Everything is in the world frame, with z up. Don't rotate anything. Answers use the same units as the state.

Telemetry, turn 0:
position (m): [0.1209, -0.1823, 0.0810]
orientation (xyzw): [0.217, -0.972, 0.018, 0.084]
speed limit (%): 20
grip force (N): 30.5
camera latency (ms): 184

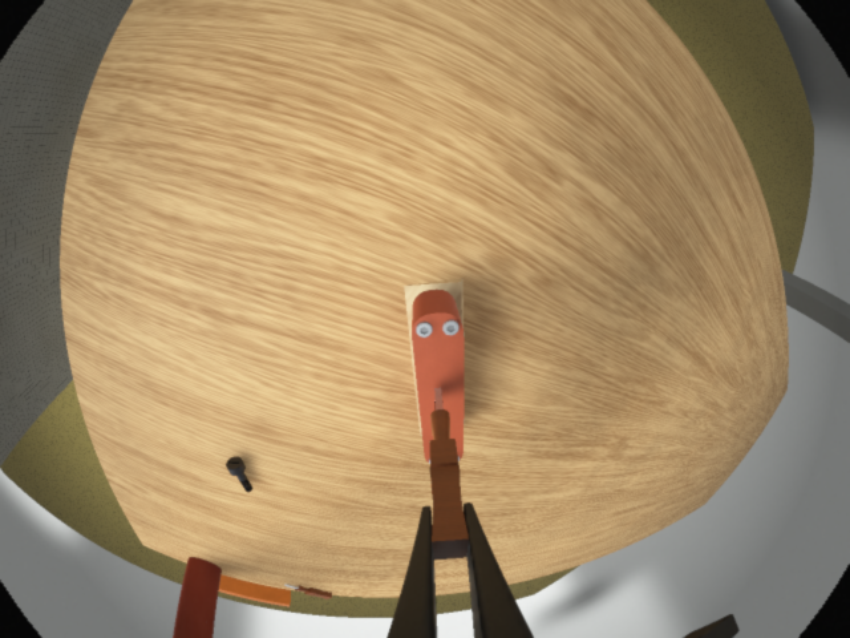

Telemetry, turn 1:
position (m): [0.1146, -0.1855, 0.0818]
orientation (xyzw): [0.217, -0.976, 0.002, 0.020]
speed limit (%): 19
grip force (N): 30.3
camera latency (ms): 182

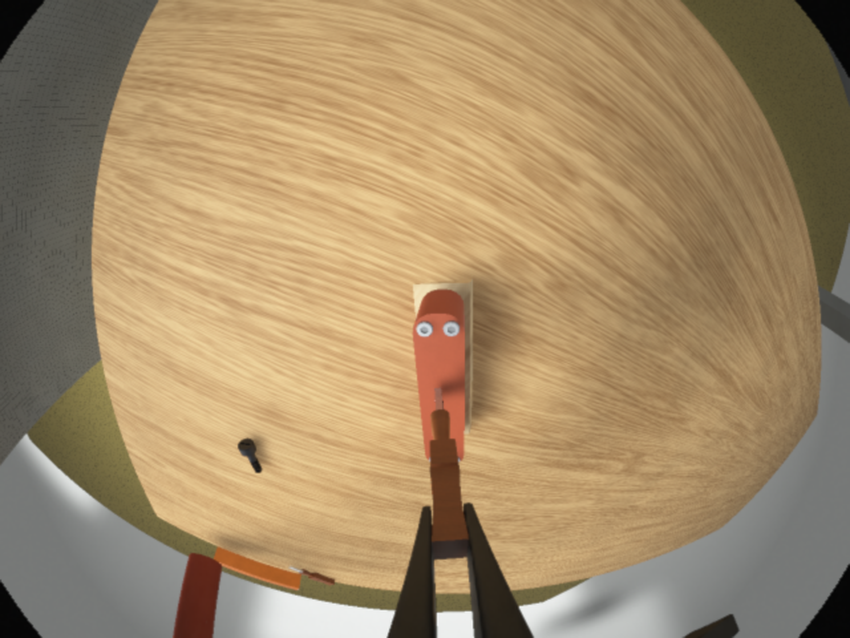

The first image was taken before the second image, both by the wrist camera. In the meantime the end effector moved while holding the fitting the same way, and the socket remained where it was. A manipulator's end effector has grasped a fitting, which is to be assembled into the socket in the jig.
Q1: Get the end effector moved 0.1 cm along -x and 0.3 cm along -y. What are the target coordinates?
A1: [0.1136, -0.1885, 0.0818]
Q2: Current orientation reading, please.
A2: [0.217, -0.976, 0.002, 0.020]
